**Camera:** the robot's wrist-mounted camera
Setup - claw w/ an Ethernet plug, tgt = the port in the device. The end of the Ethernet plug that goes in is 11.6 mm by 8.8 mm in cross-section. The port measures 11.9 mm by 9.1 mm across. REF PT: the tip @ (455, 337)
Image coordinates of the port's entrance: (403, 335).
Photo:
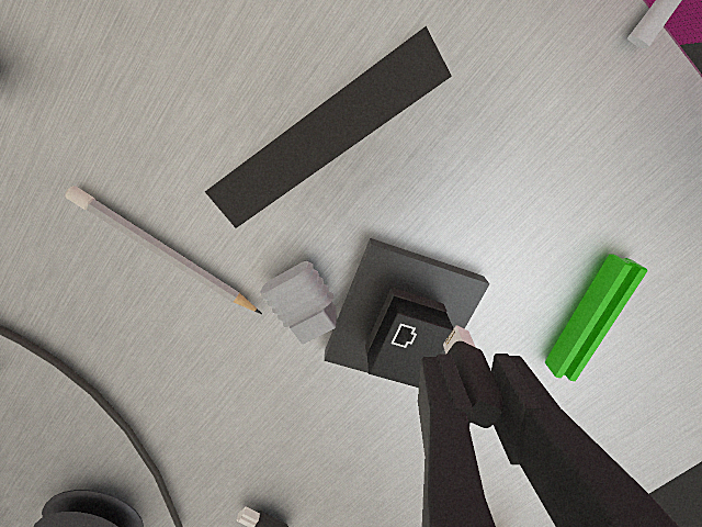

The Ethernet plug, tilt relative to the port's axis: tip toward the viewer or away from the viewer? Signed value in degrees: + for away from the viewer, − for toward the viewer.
4
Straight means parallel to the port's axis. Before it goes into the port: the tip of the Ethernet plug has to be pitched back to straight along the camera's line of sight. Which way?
Toward the lens
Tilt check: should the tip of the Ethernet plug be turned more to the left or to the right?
left
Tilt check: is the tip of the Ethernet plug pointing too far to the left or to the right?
right
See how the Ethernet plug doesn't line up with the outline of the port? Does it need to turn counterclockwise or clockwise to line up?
counterclockwise
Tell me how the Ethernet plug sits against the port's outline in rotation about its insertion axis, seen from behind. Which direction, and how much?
Clockwise, 6 degrees
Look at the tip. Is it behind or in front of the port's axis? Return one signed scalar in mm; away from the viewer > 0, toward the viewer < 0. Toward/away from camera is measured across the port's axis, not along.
-15
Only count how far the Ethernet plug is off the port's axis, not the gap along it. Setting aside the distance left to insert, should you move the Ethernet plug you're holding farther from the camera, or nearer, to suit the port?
Farther
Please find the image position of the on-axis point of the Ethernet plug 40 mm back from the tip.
(477, 397)
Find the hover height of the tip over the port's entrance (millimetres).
34 mm
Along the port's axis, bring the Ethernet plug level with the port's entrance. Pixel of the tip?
(439, 300)
